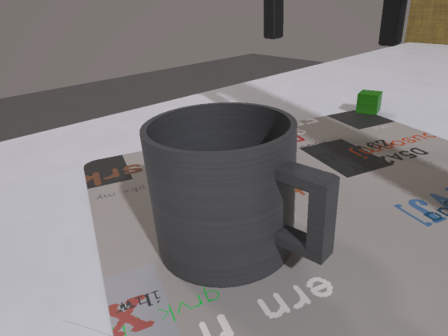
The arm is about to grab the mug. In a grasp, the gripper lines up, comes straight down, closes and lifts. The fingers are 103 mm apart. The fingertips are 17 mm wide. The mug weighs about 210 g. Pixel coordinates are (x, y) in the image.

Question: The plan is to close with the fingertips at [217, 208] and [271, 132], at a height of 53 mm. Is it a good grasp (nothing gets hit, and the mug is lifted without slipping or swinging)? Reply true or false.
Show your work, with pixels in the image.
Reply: Way in: clear.
The fingers overlap it by 25 mm from their tips.
Width at the pads: 81 mm
Once gripped, the pads press on it about 15° from head-on.
Weight: about 210 g
Center of mass: [231, 199], 10 mm horizontally from the middle of where it's gripped
The pads can hold that.
Answer: true
